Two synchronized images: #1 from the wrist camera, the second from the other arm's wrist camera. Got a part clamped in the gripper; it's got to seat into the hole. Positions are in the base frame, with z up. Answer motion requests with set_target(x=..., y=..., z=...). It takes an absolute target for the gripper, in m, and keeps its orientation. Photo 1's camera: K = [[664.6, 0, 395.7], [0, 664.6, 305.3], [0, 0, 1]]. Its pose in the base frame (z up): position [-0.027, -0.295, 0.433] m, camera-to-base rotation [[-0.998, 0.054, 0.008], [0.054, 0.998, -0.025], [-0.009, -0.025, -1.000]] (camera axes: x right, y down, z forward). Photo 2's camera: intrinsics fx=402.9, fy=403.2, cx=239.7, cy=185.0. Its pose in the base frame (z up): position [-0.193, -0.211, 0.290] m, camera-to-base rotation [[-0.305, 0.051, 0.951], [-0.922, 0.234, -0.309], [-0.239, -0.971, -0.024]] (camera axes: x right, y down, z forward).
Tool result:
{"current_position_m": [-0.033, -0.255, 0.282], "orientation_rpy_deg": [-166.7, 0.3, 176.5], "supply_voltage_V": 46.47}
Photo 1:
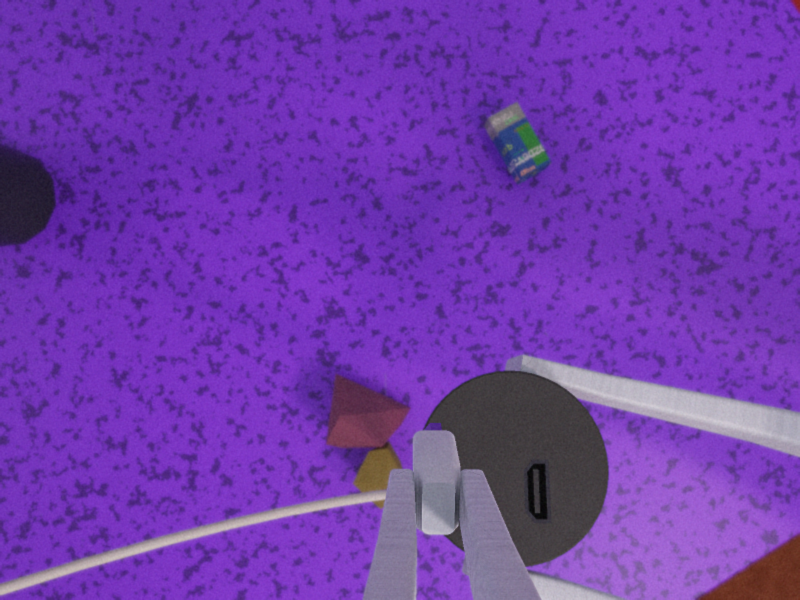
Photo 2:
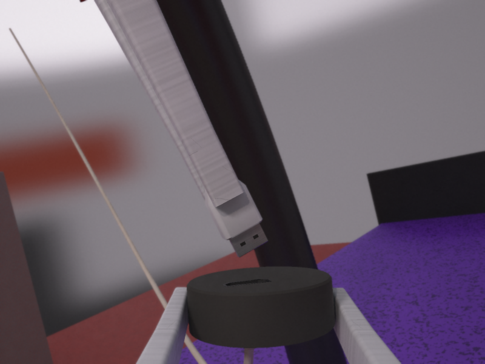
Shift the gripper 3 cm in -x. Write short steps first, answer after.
Now at [-0.033, -0.255, 0.282]
Move by [-0.030, 0.000, 0.000]
x: -0.033 - 0.030 = -0.063
y: -0.255 + 0.000 = -0.255
z: 0.282 + 0.000 = 0.282
Answer: set_target(x=-0.063, y=-0.255, z=0.282)

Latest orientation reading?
[-166.7, 0.3, 176.5]

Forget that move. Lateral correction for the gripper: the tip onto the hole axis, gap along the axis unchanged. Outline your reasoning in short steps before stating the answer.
Now at [-0.033, -0.255, 0.282]
Move by [-0.027, 0.012, 0.003]
x: -0.033 - 0.027 = -0.060
y: -0.255 + 0.012 = -0.243
z: 0.282 + 0.003 = 0.285
Answer: set_target(x=-0.060, y=-0.243, z=0.285)
